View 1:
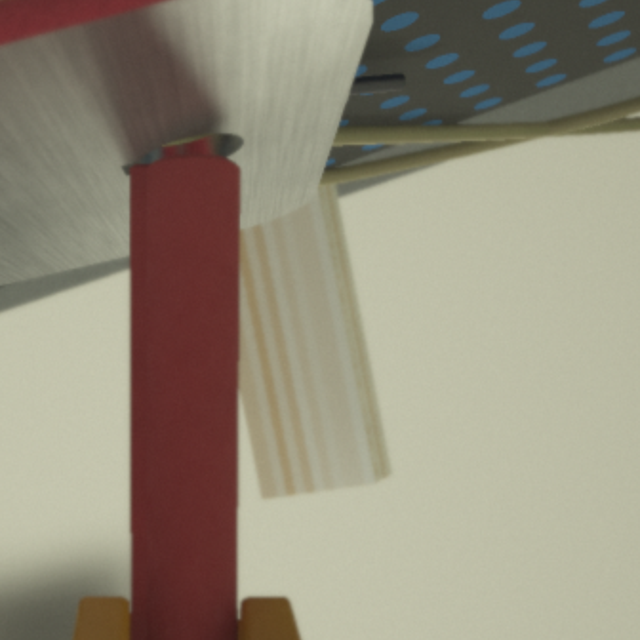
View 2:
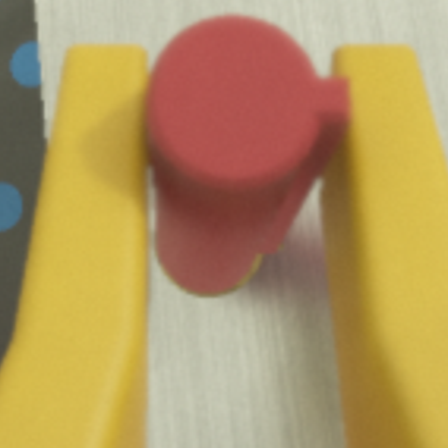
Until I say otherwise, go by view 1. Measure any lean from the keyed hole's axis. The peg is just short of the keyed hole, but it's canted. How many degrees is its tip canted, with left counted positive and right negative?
-11.7°
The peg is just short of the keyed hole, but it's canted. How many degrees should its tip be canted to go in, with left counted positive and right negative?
+11.7°
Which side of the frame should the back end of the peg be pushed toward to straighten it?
Right
